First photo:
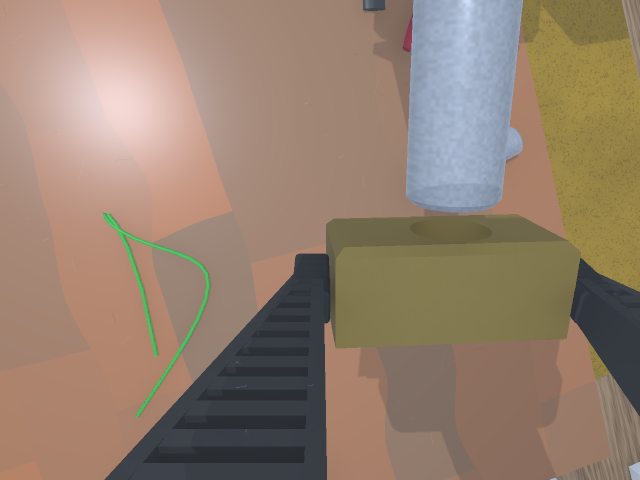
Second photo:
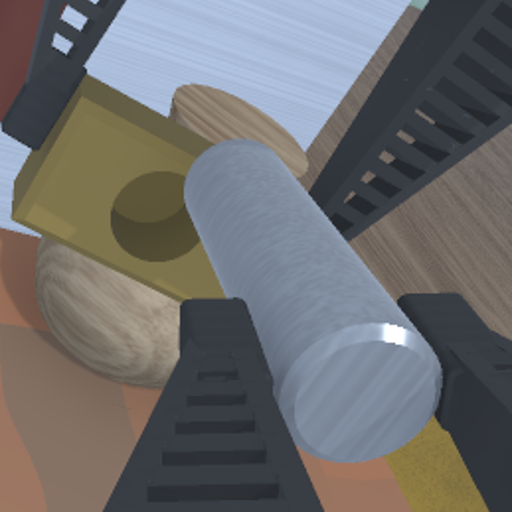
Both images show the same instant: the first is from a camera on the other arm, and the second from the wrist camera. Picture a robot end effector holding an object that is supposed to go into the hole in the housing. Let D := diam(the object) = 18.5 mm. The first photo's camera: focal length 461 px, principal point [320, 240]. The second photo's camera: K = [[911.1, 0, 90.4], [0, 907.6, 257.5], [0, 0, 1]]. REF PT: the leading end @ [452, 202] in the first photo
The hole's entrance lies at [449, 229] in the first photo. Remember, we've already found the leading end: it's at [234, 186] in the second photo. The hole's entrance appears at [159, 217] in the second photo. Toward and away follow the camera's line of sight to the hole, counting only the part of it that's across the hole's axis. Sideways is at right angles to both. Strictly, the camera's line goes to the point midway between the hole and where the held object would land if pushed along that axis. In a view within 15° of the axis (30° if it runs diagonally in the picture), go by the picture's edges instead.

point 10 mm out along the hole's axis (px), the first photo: [453, 188]
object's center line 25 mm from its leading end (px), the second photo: [268, 242]
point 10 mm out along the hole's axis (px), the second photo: [166, 238]
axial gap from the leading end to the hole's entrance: 10 mm
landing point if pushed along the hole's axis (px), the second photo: [223, 167]
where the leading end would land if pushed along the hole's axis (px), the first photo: [448, 249]
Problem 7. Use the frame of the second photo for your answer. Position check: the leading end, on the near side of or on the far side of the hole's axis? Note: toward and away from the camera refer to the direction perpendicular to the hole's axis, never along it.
near side
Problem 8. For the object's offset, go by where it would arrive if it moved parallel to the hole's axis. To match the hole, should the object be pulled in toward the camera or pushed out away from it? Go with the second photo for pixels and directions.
Pushed out
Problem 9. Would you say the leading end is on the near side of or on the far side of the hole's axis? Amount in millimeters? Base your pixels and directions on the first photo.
16 mm to the near side
